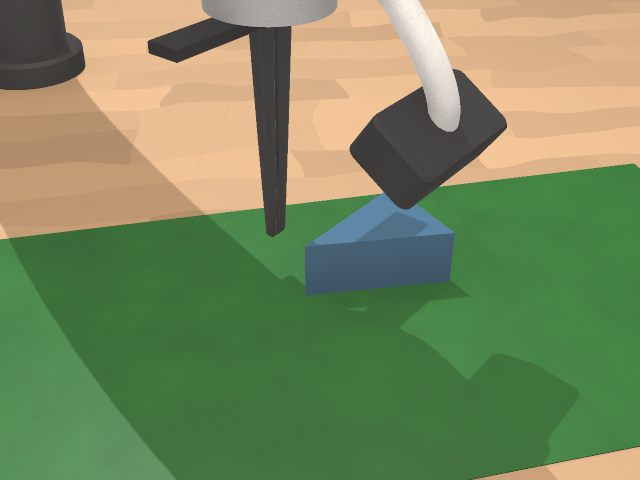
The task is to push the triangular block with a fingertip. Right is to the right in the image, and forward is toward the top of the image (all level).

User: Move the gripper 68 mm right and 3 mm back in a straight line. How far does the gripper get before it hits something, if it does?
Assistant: About 31 mm
